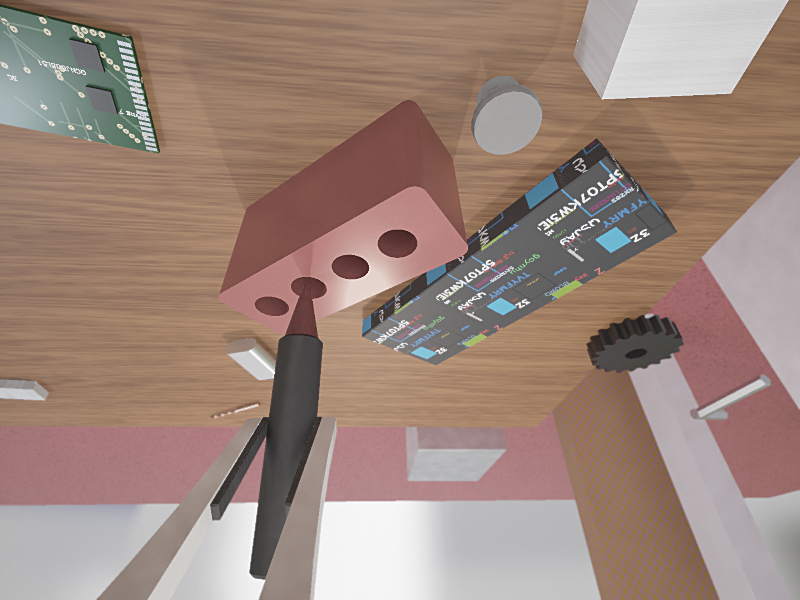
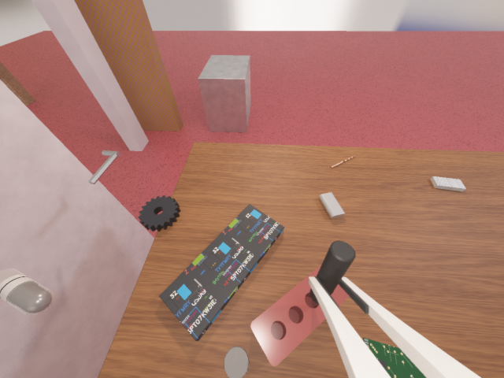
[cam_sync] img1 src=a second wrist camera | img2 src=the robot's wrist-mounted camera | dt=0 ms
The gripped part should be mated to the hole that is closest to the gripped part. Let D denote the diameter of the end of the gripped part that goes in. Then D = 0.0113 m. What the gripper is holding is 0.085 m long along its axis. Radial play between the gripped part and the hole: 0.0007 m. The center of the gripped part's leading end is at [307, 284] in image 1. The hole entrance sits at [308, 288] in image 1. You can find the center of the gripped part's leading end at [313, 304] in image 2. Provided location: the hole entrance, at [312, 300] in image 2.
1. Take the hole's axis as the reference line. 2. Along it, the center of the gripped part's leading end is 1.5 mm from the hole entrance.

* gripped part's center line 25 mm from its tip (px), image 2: [319, 292]
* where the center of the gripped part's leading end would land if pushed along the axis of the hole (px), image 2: [312, 305]
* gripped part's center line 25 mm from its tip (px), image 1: [300, 353]
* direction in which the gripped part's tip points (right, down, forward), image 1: [-0.01, -0.90, 0.43]
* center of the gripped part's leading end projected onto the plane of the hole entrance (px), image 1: [307, 281]
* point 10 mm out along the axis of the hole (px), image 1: [305, 310]
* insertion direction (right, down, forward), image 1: [-0.02, -0.80, 0.60]
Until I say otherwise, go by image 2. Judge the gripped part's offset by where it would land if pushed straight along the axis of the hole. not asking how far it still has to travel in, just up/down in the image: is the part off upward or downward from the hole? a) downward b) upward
a
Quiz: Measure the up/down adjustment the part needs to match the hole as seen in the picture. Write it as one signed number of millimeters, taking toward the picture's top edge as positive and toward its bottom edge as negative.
+3.8 mm
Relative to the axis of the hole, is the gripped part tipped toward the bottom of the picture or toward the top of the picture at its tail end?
up
